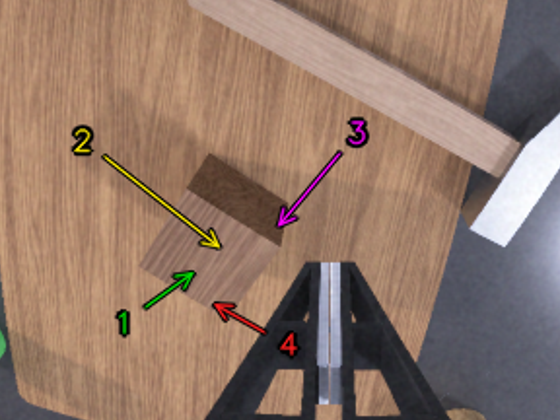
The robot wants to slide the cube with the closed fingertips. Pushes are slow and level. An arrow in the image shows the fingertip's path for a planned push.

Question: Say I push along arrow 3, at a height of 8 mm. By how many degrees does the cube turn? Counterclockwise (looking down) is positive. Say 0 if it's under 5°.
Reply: -24
